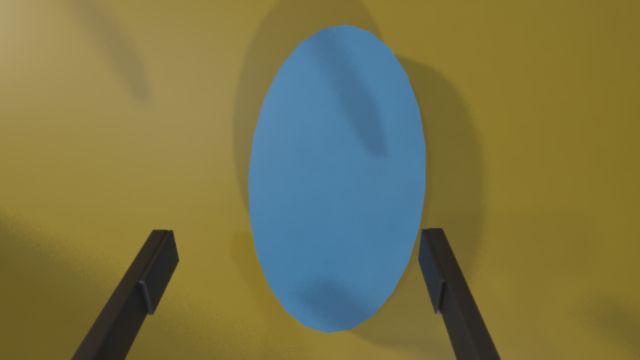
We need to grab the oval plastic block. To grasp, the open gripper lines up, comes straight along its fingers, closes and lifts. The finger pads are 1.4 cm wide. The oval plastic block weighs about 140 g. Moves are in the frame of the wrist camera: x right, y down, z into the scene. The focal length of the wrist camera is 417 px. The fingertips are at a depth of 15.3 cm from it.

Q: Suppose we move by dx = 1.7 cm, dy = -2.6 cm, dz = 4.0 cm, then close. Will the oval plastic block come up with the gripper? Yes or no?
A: Yes

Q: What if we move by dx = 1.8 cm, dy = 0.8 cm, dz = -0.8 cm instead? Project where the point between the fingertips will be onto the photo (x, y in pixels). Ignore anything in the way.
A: (349, 272)

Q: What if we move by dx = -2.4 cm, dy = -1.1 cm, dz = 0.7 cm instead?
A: (235, 212)
